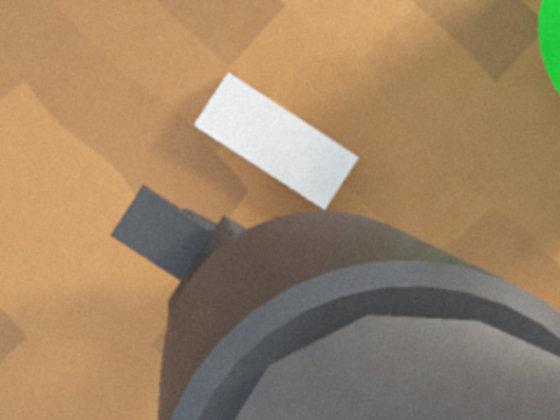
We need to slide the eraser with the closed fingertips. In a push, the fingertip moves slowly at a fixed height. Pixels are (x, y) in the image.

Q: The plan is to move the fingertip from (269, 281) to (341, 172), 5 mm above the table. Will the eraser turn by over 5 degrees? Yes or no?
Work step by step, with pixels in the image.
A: In the image, it goes mostly up.
The center of mass is at (274, 140).
The push's line passes right of the center of mass.
Pushing up, right of the center of mass, turns it counterclockwise.
Answer: Yes
